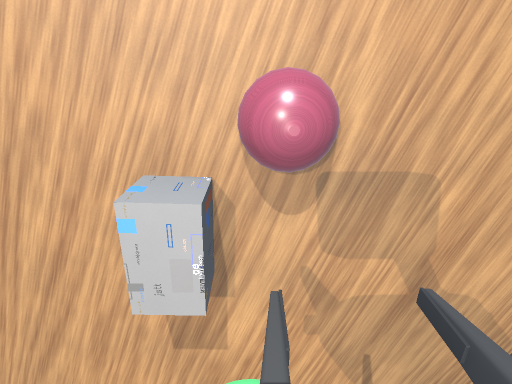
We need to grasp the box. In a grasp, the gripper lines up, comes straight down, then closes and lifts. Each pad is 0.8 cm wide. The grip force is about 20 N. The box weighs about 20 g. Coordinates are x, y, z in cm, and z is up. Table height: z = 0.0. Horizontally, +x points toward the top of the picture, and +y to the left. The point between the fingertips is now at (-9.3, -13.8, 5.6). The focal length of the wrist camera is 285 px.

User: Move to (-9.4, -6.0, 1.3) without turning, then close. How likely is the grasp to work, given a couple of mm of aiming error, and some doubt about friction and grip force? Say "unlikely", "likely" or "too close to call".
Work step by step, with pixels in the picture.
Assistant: Open fingertips: (127, 242) and (228, 241)
Their height above the table: 1.3 cm
Way in: clear.
The fingers overlap it by 2.2 cm from their tips.
Width at the pads: 3.6 cm
Once gripped, the pads press on it head-on.
Weight: about 20 g
Center of mass: (173, 243), 0.2 cm horizontally from the middle of where it's gripped
The pads can hold that.
Answer: likely
